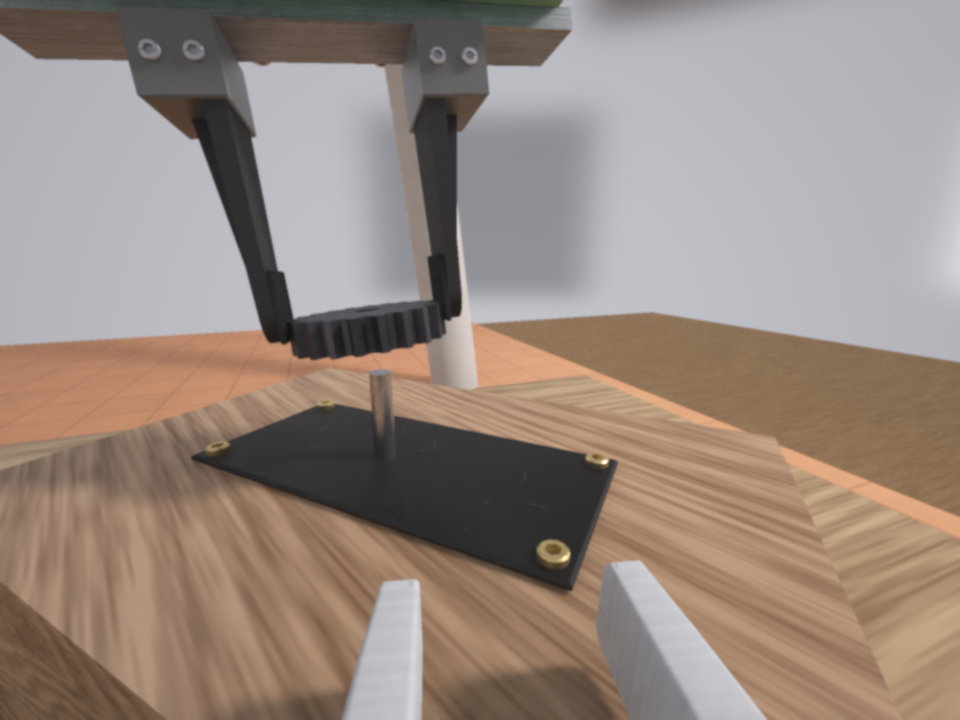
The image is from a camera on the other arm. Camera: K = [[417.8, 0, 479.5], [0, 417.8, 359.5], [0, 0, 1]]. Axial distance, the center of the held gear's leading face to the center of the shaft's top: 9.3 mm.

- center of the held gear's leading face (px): (372, 342)
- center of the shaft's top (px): (380, 372)
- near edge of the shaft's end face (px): (380, 375)
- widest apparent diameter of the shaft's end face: 22 px
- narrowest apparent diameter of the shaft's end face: 6 px
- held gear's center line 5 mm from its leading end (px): (369, 325)
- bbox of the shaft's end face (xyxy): [368, 369, 391, 375]
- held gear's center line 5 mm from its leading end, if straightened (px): (371, 325)
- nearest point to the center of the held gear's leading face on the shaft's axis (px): (378, 341)
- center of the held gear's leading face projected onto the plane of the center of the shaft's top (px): (374, 372)

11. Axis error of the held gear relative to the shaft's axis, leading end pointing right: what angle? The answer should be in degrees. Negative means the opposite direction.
5.6

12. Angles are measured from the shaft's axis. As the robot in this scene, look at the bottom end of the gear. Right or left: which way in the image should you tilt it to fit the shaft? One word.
left

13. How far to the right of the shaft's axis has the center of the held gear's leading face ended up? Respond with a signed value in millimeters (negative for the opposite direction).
-2

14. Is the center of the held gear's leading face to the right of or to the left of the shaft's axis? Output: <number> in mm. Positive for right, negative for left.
-2

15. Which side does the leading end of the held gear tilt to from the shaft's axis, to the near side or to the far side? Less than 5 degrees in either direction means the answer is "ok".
ok

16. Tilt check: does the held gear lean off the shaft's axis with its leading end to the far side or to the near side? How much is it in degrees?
2.7 degrees to the near side
